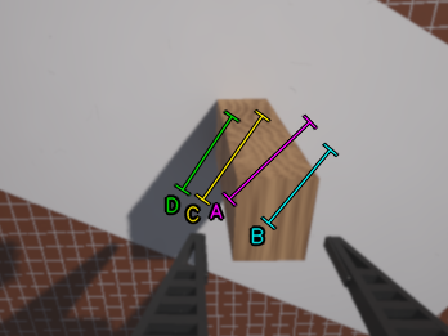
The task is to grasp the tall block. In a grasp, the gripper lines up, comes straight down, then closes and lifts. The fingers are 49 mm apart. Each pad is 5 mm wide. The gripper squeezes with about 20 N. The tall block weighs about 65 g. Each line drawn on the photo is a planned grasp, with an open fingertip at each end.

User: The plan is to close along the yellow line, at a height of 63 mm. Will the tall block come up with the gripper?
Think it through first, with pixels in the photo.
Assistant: Open fingertips: (202, 199) and (262, 115)
Way in: clear.
The fingers overlap it by 32 mm from their tips.
They meet a corner or a slope.
That's too steep for friction to hold.
Answer: No
